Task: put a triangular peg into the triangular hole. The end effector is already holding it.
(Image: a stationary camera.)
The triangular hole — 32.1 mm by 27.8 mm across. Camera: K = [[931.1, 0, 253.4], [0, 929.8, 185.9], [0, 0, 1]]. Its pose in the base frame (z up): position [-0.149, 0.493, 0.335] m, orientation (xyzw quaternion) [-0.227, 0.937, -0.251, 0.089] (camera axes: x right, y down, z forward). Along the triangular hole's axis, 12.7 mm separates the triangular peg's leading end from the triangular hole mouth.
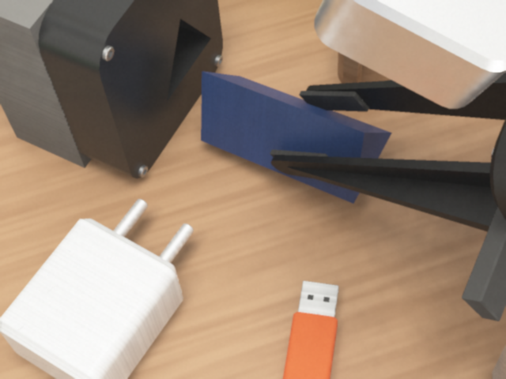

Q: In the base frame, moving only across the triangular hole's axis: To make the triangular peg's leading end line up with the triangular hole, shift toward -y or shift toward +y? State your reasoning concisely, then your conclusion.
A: Move toward the bottom of the picture ≈ -10.5 mm, along [0.00, 0.85, -0.53]
Move away from the viewer ≈ -8.4 mm, along [0.00, -0.53, -0.85]
y: -10.5 × 0.85 + -8.4 × -0.53 = -4.5 mm
Answer: -y
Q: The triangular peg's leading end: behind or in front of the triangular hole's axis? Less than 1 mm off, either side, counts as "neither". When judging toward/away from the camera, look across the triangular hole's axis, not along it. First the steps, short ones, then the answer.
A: Tip at (214, 96), triangular hole at (186, 53)
Gap along the axis ≈ 12.7 mm
Pushed straight in, it lands at (184, 83)
Its miss has a component of 9.2 px away from the viewer
Scale that way ≈ 1.09 px/mm
Offset = 9.2 / 1.09 = 8.4 mm
Answer: behind
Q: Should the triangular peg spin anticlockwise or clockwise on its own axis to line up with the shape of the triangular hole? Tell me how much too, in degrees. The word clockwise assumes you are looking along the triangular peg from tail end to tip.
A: clockwise, 9°
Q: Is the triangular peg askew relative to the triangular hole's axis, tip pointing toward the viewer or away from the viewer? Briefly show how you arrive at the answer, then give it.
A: If it were straight, the triangular peg would be seen about 69° from end-on
It's seen about 63° from end-on
Its tail end leans 69 - 63 = 6° toward the viewer, so its tip points away from the viewer
Answer: away
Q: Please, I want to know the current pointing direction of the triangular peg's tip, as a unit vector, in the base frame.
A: [0.99, -0.05, -0.10]
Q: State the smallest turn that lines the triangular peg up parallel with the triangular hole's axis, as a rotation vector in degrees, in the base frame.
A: [0, -6, 3]
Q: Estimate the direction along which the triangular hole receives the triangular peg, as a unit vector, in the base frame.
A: [1.00, 0.00, 0.00]
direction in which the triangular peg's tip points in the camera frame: [-0.85, -0.36, 0.39]
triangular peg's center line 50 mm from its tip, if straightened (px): (340, 147)
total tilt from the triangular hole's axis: 6°
